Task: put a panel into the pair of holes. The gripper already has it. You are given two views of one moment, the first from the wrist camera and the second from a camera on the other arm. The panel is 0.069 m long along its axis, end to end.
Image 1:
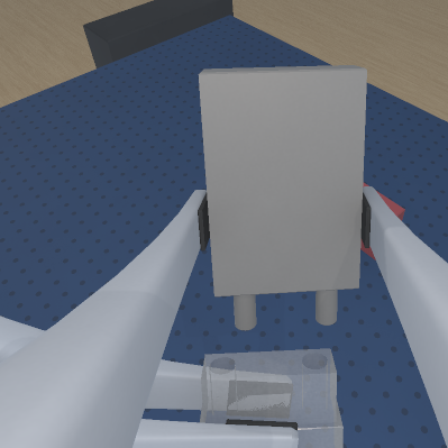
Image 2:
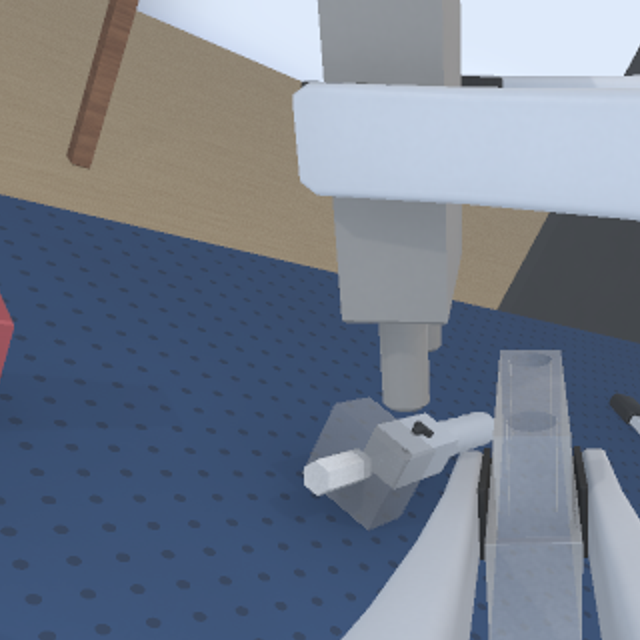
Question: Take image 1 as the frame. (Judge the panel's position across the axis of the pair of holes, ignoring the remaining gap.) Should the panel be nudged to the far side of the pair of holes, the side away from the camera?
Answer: No

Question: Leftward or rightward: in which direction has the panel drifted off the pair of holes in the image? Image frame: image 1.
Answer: Rightward

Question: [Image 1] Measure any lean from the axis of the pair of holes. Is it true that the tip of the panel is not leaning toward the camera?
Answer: Yes

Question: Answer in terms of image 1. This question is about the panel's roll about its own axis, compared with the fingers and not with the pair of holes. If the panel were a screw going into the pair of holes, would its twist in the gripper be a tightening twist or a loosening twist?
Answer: It would be a loosening twist of 4.6 degrees.

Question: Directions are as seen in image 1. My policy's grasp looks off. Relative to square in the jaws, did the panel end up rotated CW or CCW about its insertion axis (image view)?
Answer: CCW
